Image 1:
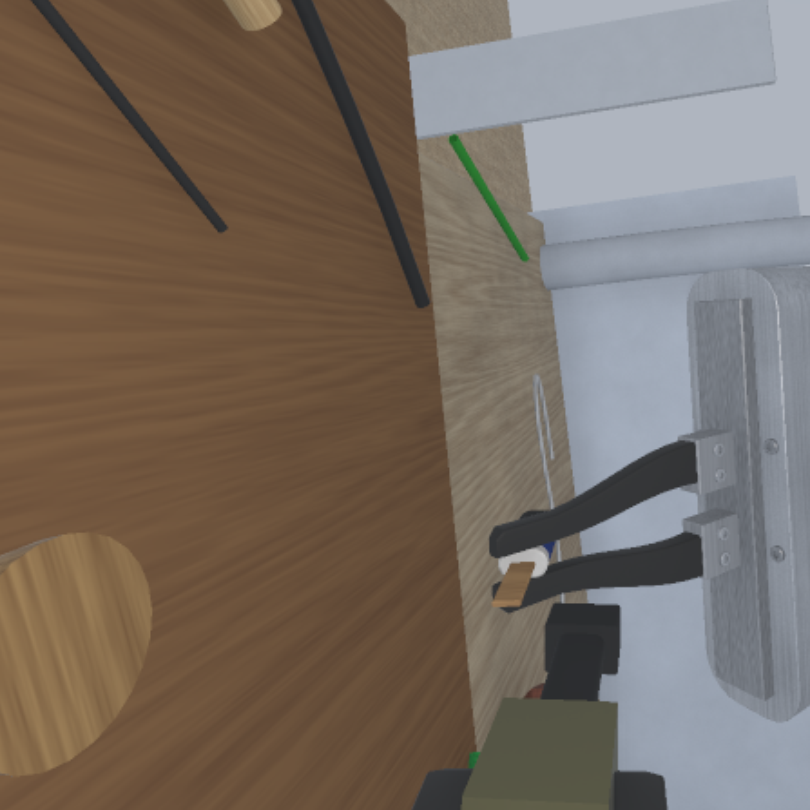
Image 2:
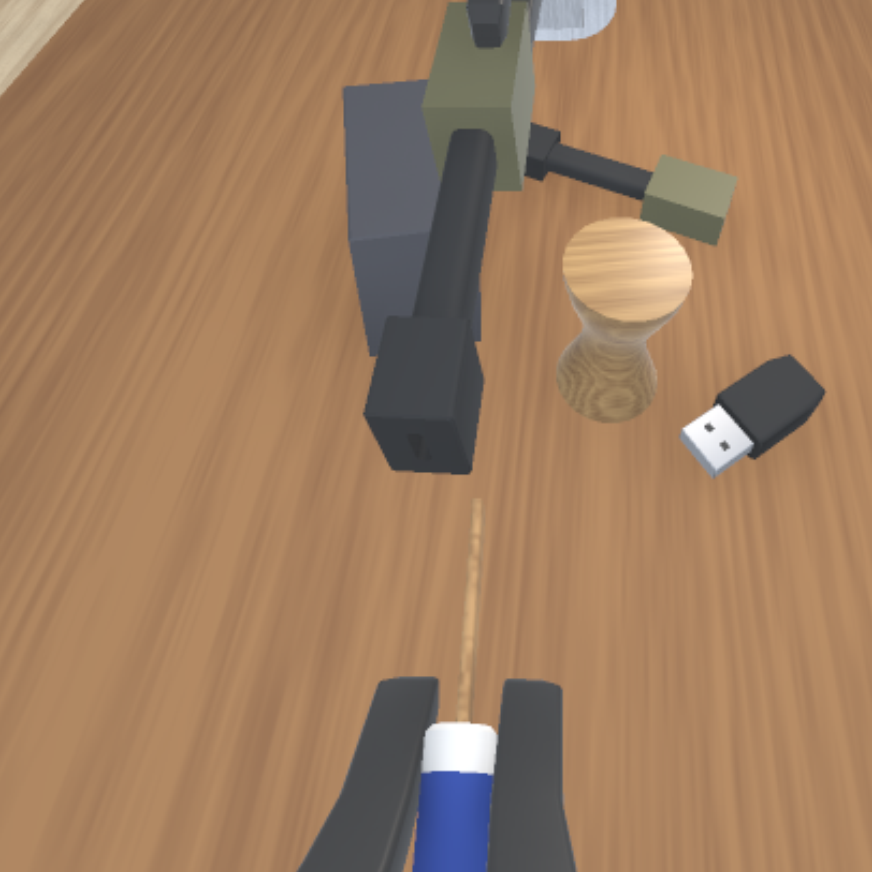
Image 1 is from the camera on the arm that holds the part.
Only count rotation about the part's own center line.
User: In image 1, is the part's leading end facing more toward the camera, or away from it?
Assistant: away
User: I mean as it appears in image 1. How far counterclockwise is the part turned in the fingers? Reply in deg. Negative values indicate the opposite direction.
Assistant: 0
